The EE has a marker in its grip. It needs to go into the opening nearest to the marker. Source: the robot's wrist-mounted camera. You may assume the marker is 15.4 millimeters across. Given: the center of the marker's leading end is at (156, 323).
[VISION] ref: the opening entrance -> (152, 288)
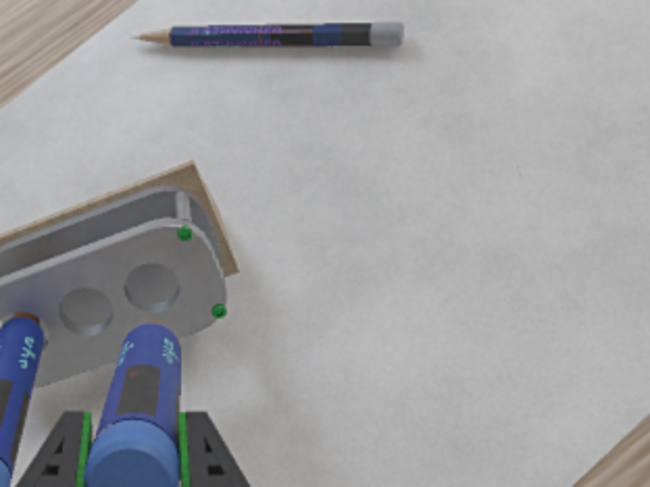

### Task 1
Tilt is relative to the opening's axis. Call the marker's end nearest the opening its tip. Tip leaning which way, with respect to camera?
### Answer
Away from the camera.

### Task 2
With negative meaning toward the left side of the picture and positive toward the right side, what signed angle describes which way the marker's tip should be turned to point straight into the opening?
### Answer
-2°

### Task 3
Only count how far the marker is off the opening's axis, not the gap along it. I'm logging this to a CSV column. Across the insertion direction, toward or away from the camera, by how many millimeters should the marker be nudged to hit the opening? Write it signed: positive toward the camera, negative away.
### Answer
-2.5
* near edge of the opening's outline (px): (151, 263)
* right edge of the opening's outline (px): (180, 288)
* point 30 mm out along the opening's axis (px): (152, 338)
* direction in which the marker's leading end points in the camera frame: [0.06, -0.07, 1.00]
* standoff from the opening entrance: 25.6 mm
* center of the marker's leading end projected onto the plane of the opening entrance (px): (155, 281)
